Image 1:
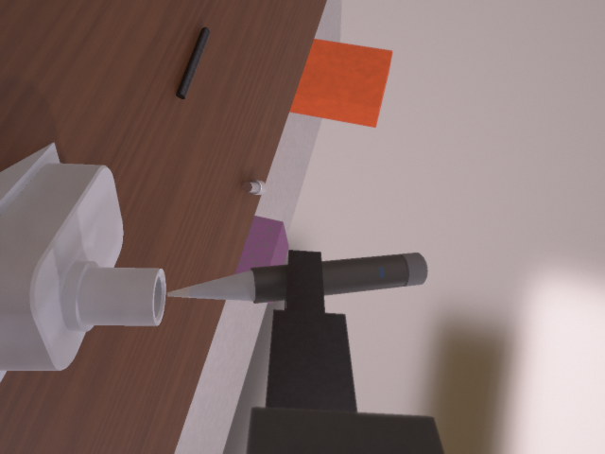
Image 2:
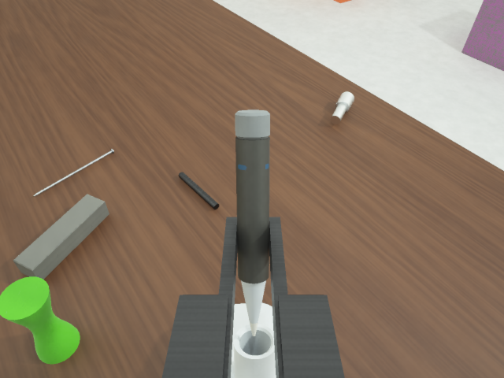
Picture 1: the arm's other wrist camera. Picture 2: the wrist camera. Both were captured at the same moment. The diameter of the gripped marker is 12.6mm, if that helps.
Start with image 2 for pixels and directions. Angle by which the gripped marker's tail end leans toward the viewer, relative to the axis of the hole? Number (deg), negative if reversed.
-10
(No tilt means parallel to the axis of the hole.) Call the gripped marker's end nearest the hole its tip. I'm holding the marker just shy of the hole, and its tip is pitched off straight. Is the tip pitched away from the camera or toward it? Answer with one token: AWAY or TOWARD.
TOWARD
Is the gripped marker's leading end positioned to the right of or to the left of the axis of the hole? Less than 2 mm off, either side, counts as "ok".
ok
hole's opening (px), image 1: [159, 296]
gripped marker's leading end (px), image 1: [167, 294]
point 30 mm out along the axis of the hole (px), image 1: [250, 298]
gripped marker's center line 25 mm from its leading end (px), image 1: [242, 286]
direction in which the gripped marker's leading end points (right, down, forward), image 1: [-0.96, 0.07, -0.26]
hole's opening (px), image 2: [255, 340]
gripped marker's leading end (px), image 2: [253, 335]
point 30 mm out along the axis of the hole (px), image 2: [255, 286]
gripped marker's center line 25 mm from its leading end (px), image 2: [253, 283]
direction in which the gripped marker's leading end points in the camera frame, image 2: [0.01, 0.96, 0.28]
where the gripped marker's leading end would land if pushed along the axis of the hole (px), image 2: [253, 339]
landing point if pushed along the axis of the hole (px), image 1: [159, 294]
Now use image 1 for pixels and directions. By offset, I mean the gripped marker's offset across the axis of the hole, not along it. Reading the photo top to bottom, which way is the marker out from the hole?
Toward the top
